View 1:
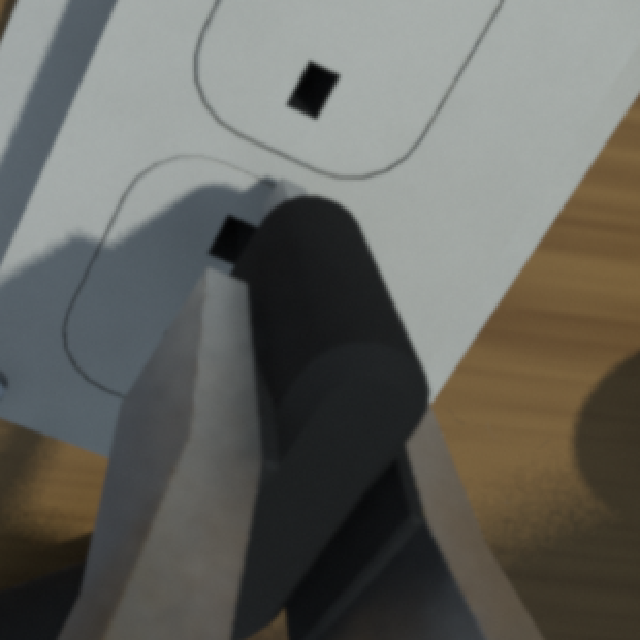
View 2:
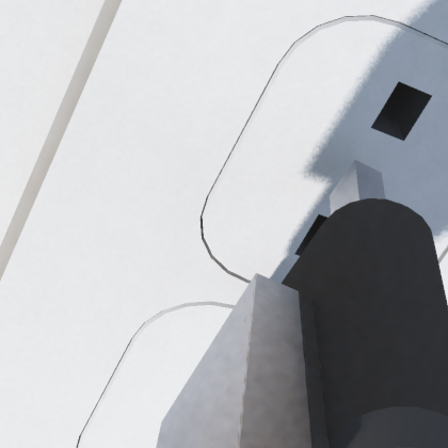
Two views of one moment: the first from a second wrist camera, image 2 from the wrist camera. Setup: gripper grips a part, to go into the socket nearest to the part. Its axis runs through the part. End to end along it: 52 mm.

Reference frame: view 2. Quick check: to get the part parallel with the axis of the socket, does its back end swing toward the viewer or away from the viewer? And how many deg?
3° away
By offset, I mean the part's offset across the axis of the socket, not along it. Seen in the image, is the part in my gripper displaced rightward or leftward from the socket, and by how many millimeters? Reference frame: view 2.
Leftward, 8.1 mm
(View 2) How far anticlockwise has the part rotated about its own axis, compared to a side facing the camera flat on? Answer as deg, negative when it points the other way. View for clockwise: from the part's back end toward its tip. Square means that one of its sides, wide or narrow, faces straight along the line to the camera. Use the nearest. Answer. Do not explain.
-32
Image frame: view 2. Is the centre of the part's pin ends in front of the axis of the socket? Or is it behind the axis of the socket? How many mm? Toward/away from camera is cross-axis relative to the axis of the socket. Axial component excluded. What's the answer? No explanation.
6.6 mm behind
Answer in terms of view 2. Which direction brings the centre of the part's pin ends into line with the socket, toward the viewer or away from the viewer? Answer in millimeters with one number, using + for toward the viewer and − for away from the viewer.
6.6
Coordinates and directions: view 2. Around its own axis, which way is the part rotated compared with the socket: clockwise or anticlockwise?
Clockwise
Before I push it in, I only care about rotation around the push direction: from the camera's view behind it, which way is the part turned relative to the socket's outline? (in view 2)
Clockwise
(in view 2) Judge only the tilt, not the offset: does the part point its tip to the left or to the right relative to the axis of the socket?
Right
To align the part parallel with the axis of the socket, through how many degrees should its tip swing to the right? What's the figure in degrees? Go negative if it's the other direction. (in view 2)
-5
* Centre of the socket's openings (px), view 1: (201, 299)
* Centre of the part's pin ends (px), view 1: (244, 260)
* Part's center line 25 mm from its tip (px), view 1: (262, 358)
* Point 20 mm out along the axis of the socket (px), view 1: (194, 373)
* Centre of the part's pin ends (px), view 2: (312, 243)
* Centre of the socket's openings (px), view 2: (360, 178)
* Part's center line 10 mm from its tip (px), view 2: (314, 289)
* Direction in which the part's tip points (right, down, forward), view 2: [-0.04, -0.53, 0.85]
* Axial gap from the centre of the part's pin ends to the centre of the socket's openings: 2.9 mm
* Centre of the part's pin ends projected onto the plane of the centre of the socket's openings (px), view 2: (310, 230)
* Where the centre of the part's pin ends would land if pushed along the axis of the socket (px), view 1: (244, 251)
